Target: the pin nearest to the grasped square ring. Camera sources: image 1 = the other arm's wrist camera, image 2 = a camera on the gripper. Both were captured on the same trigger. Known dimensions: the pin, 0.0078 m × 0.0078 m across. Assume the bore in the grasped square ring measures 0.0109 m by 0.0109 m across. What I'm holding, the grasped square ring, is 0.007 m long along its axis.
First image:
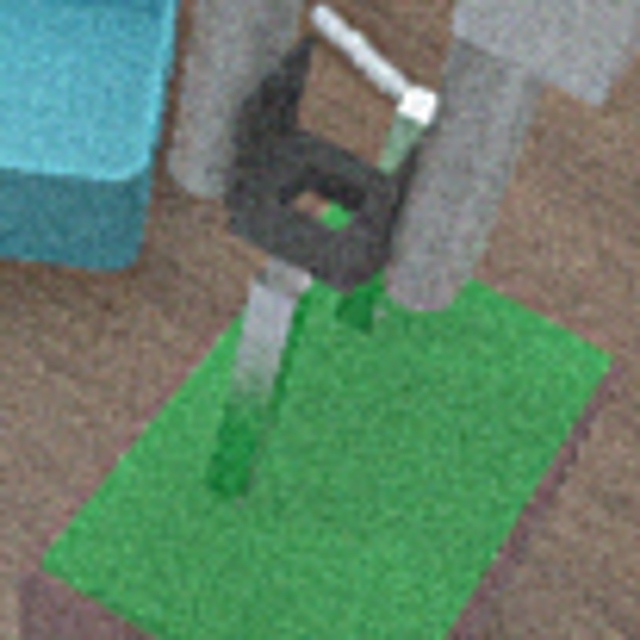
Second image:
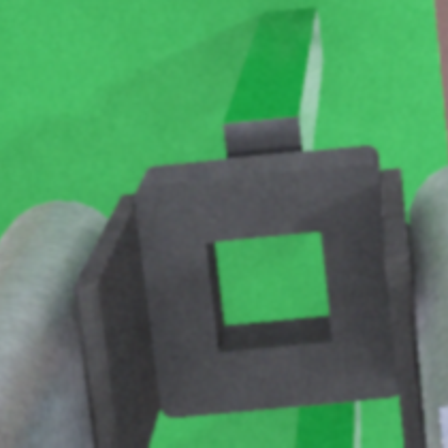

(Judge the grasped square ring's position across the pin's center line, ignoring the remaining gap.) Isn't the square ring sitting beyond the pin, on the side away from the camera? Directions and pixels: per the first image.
Yes

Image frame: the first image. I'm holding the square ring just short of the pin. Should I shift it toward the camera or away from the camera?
I should shift it toward the camera.

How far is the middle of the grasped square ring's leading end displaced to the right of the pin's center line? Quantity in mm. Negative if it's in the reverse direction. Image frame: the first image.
3.1
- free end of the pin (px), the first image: (285, 277)
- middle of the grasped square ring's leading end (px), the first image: (319, 223)
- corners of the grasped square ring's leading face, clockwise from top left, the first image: (292, 153), (410, 216), (347, 298), (224, 231)
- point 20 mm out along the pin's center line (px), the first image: (306, 194)
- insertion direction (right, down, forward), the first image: [-0.09, 0.53, 0.85]
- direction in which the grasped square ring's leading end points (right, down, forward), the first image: [-0.09, 0.53, 0.85]
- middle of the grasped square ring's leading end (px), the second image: (273, 267)
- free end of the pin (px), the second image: (265, 157)
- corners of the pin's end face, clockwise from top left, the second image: (222, 123), (299, 116), (307, 190), (231, 198)
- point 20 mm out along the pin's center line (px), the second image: (250, 220)
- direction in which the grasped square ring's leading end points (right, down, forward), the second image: [0.01, -0.13, 0.99]
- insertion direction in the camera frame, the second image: [0.01, -0.13, 0.99]
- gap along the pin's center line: 4.8 mm
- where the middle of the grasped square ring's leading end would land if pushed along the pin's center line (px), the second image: (276, 251)
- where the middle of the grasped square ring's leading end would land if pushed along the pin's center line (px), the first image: (313, 242)
